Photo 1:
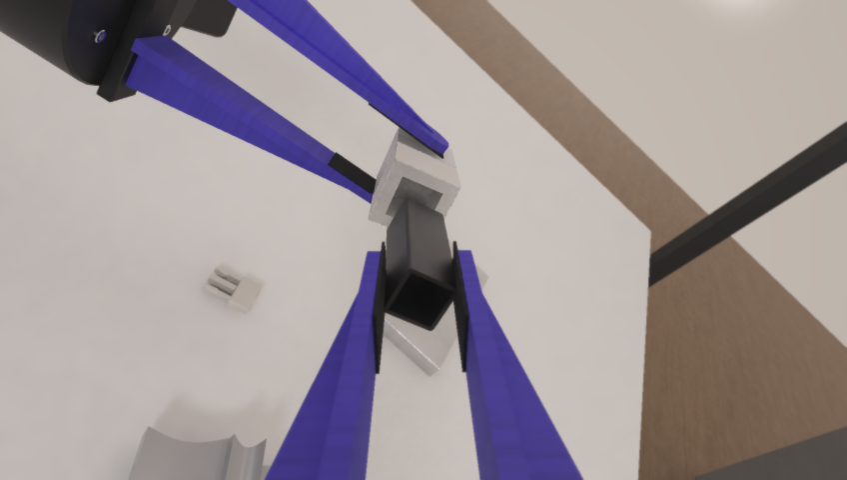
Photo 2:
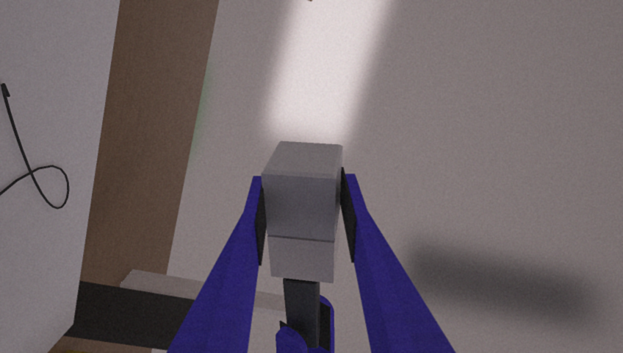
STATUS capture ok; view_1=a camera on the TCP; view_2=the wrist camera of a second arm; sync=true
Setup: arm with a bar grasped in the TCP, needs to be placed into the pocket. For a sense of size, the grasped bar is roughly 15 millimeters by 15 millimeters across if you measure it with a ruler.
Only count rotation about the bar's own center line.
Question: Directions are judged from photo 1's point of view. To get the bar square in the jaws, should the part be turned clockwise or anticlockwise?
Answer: anticlockwise
